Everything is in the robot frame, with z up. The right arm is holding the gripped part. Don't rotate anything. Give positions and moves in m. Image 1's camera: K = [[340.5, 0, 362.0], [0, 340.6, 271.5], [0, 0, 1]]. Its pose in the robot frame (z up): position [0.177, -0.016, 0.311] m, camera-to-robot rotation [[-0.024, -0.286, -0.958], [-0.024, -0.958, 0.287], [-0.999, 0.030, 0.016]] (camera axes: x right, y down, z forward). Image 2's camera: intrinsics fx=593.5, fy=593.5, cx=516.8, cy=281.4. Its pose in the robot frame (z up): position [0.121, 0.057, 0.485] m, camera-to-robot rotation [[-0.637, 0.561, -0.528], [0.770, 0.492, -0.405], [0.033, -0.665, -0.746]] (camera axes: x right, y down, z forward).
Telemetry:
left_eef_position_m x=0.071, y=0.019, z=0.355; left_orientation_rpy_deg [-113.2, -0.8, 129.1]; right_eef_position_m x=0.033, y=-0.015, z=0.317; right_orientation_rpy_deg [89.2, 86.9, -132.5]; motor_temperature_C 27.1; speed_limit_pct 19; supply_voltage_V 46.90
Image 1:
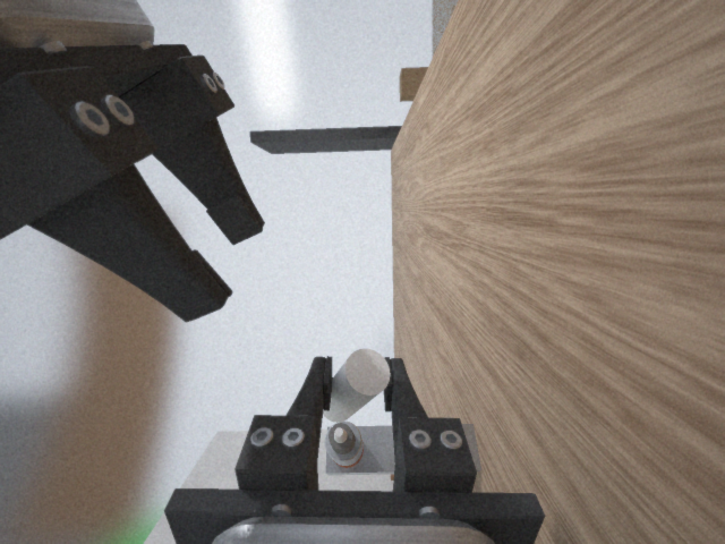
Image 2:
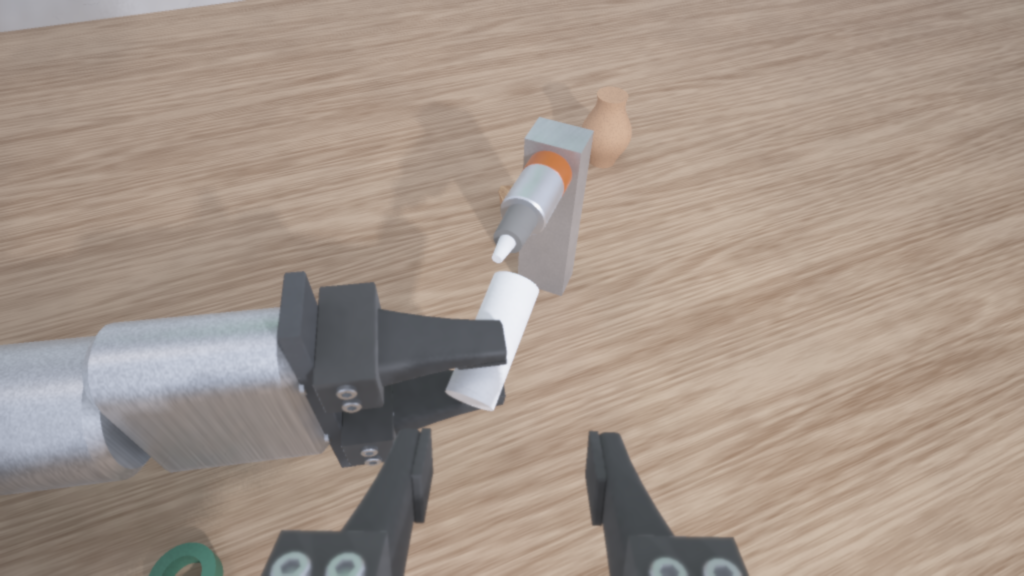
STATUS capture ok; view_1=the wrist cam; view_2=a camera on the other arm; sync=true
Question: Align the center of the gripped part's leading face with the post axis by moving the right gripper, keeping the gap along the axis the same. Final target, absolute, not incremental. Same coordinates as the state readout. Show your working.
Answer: Now at x=0.033, y=-0.015, z=0.317
Move by x=0.003, y=-0.011, z=0.000
x: 0.033 + 0.003 = 0.036
y: -0.015 - 0.011 = -0.026
z: 0.317 + 0.000 = 0.317
=> x=0.036, y=-0.026, z=0.317

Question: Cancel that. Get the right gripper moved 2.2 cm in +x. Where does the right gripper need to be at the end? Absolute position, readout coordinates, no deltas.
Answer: x=0.055, y=-0.015, z=0.317
